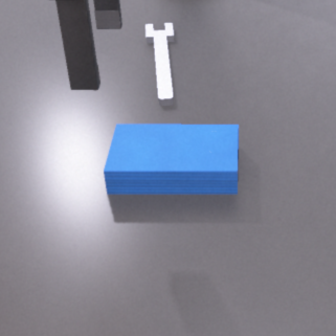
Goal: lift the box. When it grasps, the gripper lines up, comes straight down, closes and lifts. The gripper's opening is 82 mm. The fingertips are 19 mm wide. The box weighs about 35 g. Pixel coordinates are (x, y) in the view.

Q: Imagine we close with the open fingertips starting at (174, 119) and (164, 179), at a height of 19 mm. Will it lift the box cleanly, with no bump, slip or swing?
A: Yes
